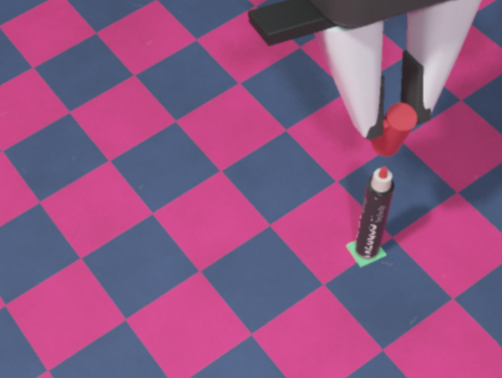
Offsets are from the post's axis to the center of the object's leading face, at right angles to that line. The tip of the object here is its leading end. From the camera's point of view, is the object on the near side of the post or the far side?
The near side.
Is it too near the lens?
Yes
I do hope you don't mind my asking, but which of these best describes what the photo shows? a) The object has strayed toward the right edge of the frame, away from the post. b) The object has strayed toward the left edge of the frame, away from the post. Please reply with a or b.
b
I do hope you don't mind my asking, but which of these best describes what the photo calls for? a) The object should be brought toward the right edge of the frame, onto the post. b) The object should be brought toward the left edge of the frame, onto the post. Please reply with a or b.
a
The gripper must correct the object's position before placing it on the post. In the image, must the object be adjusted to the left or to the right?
To the right
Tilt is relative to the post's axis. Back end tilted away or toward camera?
toward
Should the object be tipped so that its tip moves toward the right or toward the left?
Its tip should move toward the right.
